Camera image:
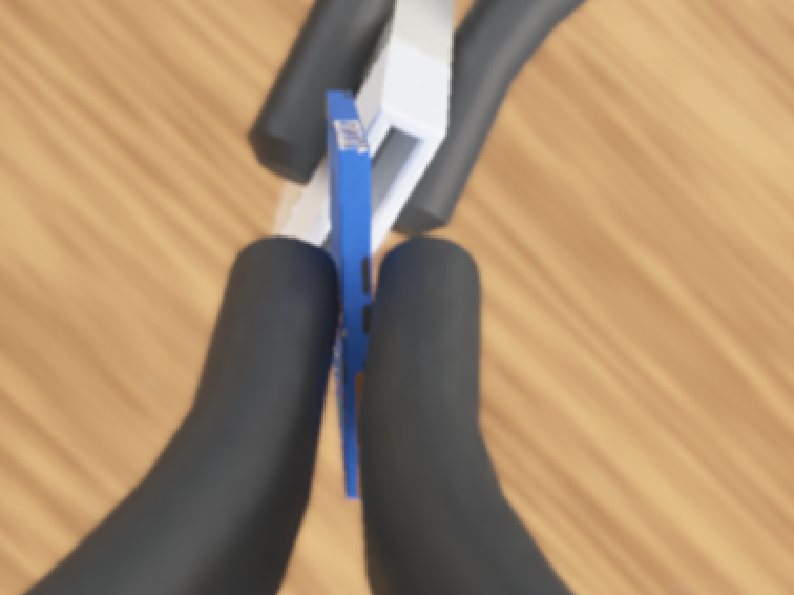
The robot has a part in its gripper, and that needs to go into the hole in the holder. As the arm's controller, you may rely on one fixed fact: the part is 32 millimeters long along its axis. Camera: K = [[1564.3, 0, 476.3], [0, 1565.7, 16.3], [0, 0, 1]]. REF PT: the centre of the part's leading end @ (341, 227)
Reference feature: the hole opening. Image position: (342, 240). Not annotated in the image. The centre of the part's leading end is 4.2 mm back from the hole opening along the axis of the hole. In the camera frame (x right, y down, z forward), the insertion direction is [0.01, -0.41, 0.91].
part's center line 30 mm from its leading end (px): (356, 318)
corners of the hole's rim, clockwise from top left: (389, 127), (420, 141), (298, 346), (269, 333)
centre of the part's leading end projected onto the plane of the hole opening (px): (345, 202)

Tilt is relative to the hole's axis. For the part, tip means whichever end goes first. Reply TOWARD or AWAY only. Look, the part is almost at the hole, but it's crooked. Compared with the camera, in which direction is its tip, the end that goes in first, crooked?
AWAY

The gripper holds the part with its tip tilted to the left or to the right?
The tip is tilted to the left.

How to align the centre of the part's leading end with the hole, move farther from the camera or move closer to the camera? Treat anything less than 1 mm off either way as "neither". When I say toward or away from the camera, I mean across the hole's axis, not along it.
farther

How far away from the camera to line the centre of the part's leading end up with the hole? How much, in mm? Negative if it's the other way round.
4.0

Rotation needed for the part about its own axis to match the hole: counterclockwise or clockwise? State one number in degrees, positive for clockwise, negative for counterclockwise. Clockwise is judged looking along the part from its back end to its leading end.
28

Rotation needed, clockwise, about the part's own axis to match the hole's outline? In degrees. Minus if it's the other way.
28
